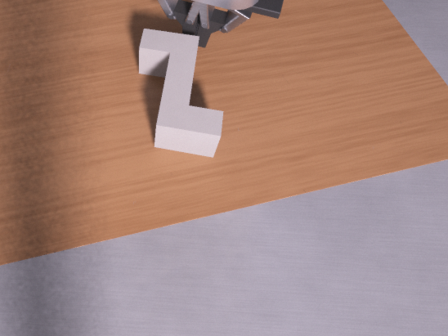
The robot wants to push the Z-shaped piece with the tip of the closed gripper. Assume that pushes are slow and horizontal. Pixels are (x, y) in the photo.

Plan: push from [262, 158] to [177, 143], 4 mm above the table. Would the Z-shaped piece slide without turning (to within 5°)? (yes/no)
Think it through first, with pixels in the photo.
In the photo, it goes mostly left.
The center of mass is at [177, 90]. Projected to the push's height, it's at [175, 99].
The push's line passes below the center of mass.
Pushing left, below the center of mass, turns it clockwise.
Answer: no
